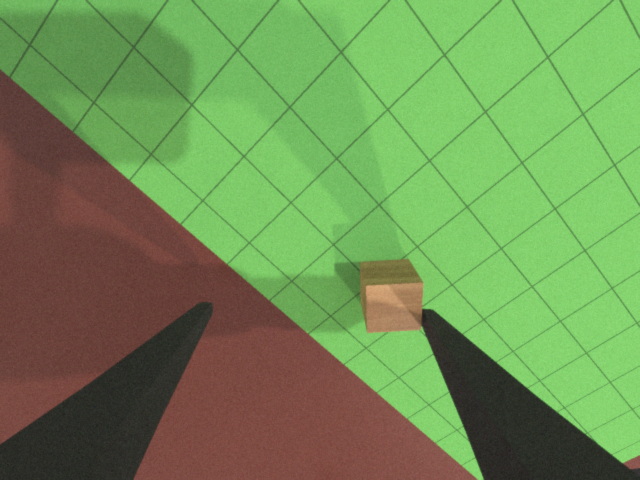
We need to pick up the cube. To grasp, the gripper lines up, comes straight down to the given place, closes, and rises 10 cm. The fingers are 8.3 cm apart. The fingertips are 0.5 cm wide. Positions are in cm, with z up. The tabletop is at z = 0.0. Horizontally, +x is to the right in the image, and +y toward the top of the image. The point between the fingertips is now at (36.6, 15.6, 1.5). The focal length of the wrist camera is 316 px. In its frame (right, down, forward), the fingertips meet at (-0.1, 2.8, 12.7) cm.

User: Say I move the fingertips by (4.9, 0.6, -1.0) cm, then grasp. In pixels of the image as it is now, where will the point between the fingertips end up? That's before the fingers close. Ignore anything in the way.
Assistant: (433, 285)

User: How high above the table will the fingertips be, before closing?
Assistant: 0.4 cm

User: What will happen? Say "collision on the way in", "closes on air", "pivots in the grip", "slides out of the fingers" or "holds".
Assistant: holds

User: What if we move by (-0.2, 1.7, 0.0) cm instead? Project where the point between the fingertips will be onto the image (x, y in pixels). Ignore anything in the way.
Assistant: (310, 272)

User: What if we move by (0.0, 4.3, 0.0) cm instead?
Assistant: (315, 205)

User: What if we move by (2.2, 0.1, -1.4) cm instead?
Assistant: (366, 290)

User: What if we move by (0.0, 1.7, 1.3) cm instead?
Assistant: (315, 289)
